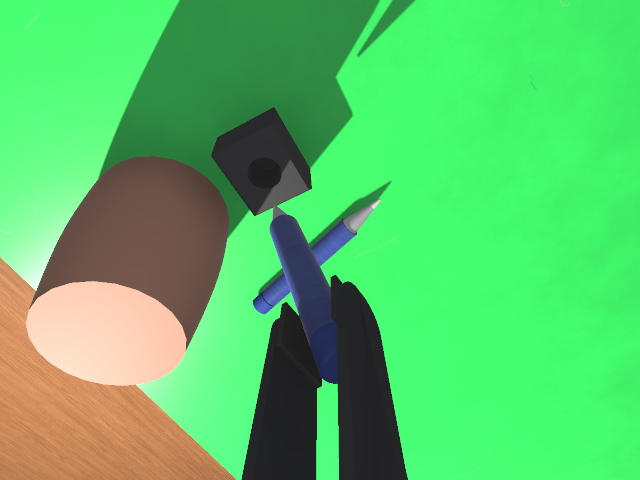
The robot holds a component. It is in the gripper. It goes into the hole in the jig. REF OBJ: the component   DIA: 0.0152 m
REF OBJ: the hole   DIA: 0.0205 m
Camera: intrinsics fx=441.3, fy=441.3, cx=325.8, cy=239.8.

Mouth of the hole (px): [264, 173]
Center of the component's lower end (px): [274, 206]
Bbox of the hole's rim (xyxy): [247, 157, 281, 188]
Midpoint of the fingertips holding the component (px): [326, 310]
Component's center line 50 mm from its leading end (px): [292, 246]
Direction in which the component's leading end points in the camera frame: [-0.26, -0.45, 0.86]
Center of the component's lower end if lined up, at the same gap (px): [262, 192]
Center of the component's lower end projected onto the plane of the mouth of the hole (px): [275, 186]

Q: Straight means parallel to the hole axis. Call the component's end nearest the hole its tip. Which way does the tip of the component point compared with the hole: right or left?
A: Left

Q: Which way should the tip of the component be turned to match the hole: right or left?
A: Right

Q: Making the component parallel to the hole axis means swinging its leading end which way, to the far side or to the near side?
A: Near side

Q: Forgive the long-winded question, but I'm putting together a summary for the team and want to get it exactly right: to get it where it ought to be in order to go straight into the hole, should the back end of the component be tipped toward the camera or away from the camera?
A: Away

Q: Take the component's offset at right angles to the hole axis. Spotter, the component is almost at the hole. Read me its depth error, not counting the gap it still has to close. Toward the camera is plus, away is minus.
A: -8.3 mm
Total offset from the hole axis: 11.0 mm
